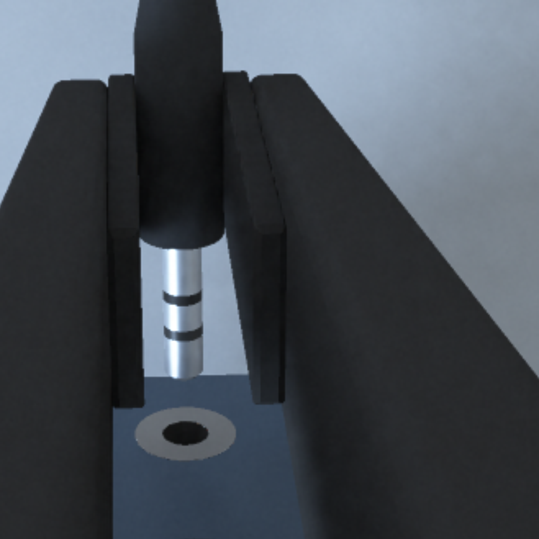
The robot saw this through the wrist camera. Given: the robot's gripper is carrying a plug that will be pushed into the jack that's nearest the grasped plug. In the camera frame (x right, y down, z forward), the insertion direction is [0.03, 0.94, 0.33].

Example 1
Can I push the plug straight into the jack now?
Yes. It's lined up and straight, so guide it straight in.
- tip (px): (184, 374)
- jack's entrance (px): (185, 433)
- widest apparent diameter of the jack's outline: 46 px
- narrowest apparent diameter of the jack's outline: 24 px
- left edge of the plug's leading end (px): (170, 374)
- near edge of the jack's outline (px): (185, 445)
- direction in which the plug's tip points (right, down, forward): [0.03, 0.94, 0.33]
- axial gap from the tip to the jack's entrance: 6 mm
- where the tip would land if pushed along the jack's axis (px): (185, 433)
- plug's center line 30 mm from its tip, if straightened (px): (178, 58)
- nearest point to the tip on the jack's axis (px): (184, 373)
